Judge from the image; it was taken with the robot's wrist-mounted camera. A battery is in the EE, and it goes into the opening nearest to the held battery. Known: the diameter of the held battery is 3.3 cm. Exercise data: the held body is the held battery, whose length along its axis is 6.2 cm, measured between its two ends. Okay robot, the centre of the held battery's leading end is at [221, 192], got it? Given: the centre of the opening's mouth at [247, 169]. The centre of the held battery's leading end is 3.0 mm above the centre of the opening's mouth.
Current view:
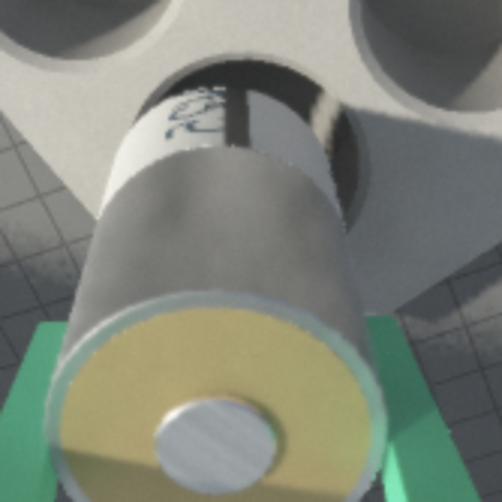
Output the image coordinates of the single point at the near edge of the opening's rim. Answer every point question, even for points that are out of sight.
[271, 65]

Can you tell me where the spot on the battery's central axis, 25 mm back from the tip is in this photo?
[219, 270]

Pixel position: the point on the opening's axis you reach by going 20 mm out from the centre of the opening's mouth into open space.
[234, 229]

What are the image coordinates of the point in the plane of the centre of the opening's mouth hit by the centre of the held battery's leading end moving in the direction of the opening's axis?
[223, 184]

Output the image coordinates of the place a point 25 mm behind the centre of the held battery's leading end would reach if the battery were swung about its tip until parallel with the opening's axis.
[200, 274]

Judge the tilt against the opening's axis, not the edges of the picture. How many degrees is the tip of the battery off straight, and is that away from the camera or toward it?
3°, away from the camera

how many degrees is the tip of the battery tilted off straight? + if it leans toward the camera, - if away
-3°

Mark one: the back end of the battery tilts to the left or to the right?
right

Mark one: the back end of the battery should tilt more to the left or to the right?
left

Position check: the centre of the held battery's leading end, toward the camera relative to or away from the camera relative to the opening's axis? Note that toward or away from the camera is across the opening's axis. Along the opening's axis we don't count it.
away
